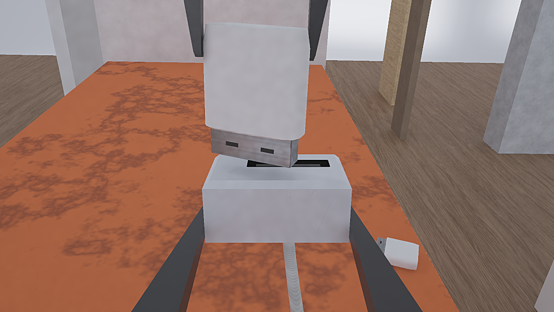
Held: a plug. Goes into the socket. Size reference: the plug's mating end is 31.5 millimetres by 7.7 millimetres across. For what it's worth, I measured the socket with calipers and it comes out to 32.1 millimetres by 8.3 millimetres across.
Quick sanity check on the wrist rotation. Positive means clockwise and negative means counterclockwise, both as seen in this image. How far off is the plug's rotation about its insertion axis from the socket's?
22°
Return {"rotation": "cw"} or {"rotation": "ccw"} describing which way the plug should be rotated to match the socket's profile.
{"rotation": "ccw"}
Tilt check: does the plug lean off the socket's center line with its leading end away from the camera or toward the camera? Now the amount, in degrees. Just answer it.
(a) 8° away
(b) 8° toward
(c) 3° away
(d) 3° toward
c
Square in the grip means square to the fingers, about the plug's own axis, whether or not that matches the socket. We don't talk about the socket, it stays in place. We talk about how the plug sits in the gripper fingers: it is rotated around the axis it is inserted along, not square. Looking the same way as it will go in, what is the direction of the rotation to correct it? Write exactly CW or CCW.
CCW
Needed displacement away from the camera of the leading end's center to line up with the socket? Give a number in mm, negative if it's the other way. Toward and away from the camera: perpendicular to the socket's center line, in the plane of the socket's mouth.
9.1
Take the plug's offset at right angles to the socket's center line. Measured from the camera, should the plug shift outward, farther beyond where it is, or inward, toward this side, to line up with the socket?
Outward
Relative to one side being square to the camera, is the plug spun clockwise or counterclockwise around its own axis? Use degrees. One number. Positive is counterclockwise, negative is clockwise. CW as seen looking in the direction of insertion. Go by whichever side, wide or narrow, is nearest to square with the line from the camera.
-25
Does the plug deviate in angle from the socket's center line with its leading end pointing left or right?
Left
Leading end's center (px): [253, 156]
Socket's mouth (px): [288, 163]
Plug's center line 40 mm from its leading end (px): [255, 44]
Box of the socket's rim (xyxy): [246, 159, 330, 167]
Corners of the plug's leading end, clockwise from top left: [210, 152], [221, 146], [297, 160], [290, 168]
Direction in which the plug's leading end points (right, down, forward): [-0.03, 0.93, 0.38]
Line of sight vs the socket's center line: 70°
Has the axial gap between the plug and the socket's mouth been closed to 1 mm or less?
No
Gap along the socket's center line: 5.9 mm
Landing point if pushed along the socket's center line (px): [254, 171]
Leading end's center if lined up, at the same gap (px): [288, 148]
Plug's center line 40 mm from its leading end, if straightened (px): [251, 44]
